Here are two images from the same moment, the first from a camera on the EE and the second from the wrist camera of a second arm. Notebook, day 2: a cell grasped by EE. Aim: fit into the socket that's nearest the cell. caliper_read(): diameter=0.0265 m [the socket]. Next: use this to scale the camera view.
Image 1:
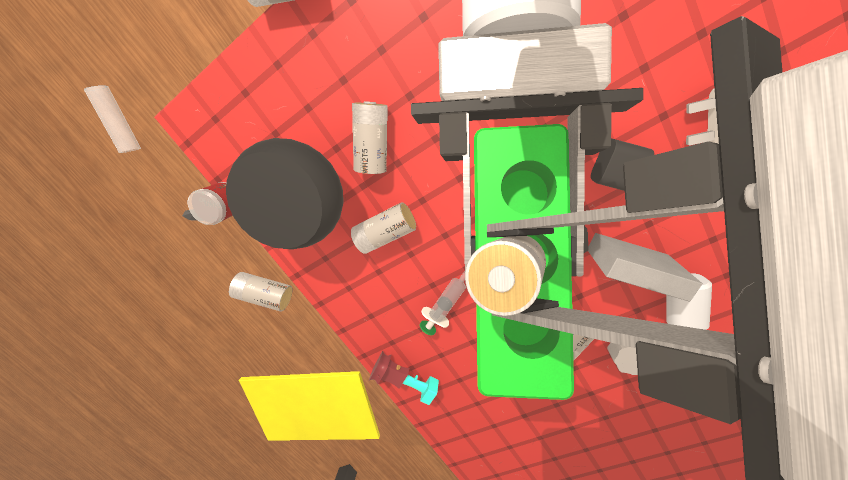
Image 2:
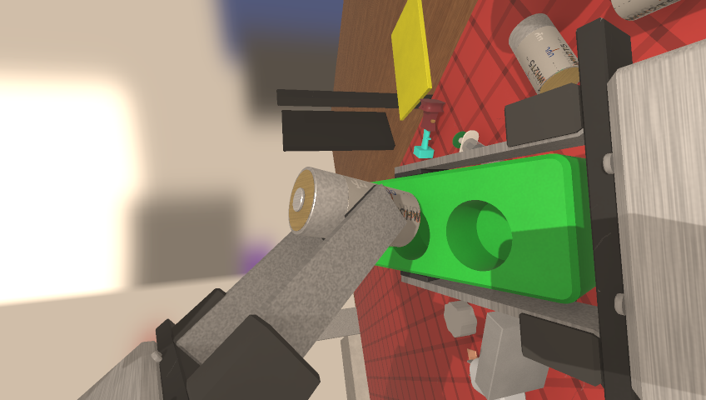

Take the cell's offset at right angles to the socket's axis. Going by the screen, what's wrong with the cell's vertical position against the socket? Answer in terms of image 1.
It's low
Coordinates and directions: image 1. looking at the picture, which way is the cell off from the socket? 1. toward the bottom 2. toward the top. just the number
1
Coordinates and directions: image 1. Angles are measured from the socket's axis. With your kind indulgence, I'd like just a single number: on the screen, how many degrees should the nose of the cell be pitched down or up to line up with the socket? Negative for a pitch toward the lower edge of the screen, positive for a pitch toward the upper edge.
-4.3°
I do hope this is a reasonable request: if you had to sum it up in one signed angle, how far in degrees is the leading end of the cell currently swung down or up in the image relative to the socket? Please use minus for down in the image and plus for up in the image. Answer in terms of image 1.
+4.3°
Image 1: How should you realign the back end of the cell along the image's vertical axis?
Tilt it up
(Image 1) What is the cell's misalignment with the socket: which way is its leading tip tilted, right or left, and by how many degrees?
Right, 12.4 degrees
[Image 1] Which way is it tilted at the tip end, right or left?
right
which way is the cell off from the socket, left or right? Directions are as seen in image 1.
left
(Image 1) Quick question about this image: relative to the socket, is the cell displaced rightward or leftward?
It's displaced leftward.
